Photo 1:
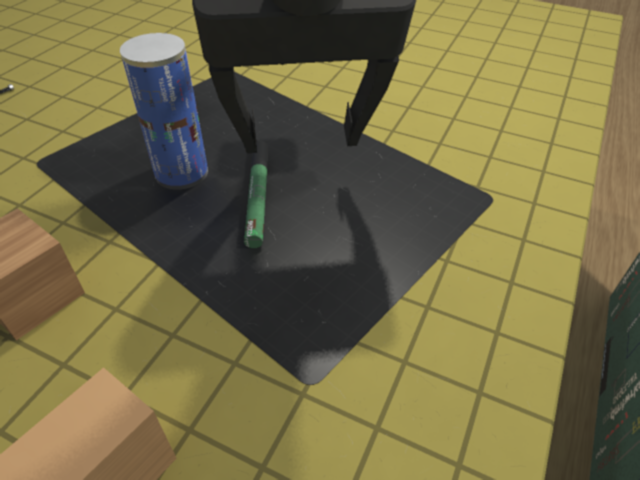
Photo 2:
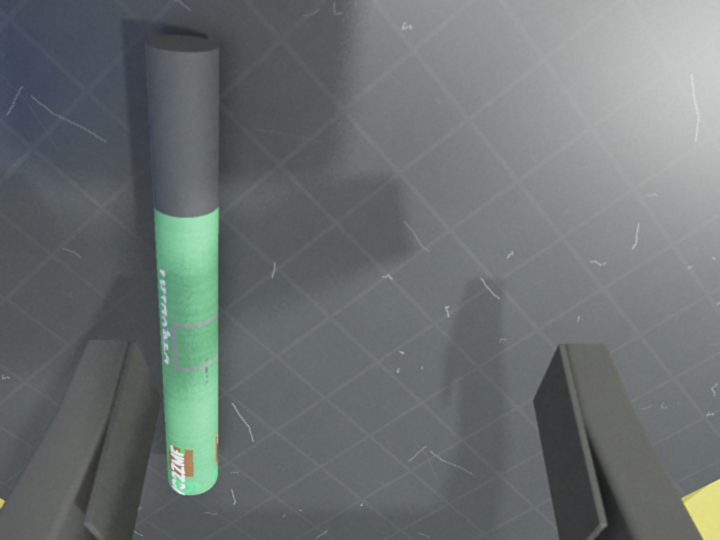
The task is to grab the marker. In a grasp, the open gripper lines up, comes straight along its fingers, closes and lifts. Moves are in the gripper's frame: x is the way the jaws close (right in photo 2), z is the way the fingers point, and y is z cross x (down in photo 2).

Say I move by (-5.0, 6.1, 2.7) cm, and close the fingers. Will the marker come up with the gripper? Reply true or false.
true

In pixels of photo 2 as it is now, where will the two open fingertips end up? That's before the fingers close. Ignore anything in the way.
(47, 394) and (319, 396)

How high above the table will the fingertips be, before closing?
0.8 cm

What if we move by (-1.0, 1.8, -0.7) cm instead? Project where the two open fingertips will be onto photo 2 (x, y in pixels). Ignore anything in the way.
(116, 440) and (486, 442)
